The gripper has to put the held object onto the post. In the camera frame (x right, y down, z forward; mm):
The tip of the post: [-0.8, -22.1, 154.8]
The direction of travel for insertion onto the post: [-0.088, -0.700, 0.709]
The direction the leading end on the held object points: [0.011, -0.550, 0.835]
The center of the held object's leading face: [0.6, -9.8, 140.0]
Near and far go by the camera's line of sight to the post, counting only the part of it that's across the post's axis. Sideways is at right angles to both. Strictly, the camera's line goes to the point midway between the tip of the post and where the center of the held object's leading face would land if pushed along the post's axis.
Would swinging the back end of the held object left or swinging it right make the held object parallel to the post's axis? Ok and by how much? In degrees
right, 4.3°
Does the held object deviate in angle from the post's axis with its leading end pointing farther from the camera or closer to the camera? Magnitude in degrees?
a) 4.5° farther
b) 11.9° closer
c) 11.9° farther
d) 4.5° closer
c
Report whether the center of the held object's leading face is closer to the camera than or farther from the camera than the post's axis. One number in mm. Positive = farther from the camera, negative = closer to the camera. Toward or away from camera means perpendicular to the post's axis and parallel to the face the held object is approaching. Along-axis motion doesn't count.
-2
